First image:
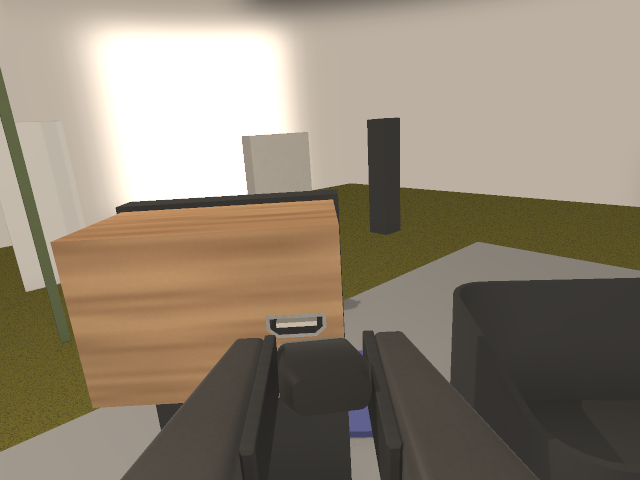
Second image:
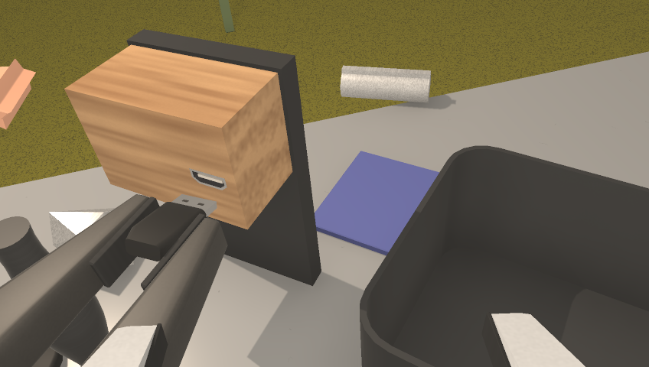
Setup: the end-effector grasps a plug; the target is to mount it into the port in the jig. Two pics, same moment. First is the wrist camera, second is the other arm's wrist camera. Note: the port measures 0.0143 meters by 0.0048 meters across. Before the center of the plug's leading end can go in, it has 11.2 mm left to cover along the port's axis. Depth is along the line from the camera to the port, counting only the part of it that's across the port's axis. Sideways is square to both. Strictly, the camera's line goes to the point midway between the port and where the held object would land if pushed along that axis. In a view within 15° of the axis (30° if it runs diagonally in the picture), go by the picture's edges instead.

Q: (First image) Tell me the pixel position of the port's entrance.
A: (296, 325)

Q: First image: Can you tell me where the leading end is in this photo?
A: (310, 348)

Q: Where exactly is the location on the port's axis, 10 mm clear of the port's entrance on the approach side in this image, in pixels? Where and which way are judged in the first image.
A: (294, 345)

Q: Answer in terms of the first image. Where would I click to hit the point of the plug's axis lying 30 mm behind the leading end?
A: (328, 388)

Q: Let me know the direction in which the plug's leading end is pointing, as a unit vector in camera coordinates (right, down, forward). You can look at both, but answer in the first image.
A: [-0.13, 0.05, 0.99]

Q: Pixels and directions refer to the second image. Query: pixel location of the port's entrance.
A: (208, 180)

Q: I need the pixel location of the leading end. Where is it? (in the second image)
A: (199, 203)

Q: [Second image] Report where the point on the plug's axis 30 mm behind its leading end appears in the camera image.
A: (149, 244)

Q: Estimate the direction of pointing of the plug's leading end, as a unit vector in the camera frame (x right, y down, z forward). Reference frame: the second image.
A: [0.31, -0.40, 0.86]

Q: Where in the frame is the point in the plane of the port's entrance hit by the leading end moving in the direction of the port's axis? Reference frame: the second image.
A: (217, 183)

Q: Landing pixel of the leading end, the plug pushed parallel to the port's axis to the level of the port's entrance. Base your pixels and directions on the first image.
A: (311, 326)

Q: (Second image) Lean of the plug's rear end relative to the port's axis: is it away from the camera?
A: no

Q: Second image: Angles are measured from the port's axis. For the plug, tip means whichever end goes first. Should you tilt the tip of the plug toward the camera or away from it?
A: toward
